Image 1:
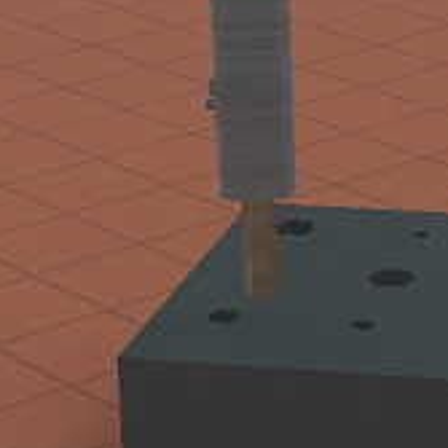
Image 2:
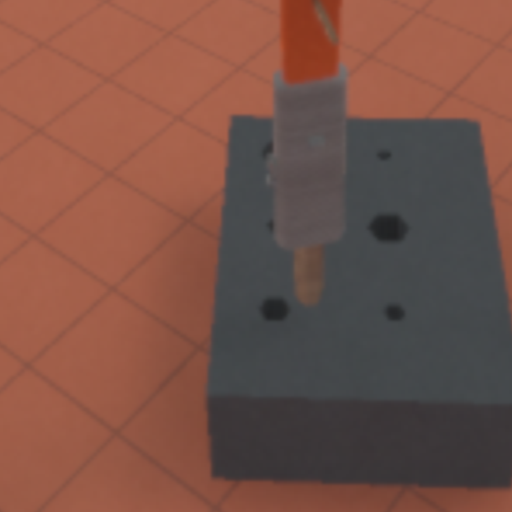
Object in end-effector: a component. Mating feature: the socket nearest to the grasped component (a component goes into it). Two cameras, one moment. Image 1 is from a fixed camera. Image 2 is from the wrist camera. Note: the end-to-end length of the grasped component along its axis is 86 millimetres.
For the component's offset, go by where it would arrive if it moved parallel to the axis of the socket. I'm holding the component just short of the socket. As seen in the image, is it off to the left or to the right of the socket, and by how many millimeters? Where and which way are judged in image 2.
To the right, 5 mm

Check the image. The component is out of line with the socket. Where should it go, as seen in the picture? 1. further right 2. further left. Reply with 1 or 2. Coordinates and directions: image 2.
2

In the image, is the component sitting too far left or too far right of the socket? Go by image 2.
Right
